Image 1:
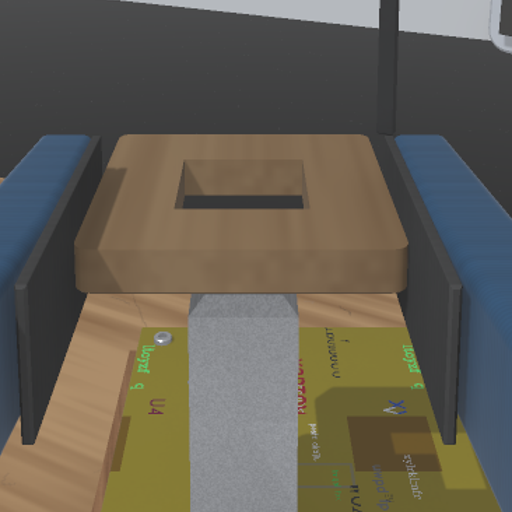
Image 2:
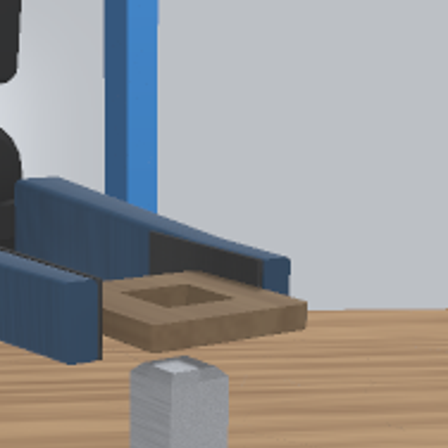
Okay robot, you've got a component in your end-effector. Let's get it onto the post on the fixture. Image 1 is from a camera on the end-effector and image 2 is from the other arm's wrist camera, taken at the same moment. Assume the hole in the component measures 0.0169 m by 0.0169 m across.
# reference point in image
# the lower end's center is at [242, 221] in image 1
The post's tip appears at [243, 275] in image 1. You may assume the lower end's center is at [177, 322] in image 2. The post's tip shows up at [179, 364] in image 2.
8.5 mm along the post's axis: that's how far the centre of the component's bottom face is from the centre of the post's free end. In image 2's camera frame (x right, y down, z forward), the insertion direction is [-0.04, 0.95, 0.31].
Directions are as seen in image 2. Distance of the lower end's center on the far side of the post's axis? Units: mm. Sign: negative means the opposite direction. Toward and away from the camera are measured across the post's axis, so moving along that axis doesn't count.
1
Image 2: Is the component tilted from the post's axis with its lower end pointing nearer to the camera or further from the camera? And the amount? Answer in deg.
0.0°
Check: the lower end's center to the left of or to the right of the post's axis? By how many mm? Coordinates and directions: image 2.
Left, 1 mm
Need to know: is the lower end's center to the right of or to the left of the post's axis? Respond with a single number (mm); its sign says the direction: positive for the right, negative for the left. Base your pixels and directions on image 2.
-1
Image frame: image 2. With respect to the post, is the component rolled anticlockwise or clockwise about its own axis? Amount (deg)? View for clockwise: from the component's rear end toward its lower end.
0.0°
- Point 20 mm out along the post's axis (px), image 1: [243, 136]
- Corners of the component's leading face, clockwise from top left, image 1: [121, 167], [366, 167], [409, 294], [72, 294]
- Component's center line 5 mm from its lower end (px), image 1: [242, 185]
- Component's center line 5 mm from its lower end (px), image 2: [177, 297]
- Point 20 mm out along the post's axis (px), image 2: [180, 266]
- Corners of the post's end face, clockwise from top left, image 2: [143, 362], [185, 355], [215, 366], [173, 373]
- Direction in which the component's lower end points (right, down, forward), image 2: [-0.04, 0.95, 0.31]
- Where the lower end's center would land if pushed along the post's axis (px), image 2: [176, 362]
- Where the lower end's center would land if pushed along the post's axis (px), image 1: [242, 279]
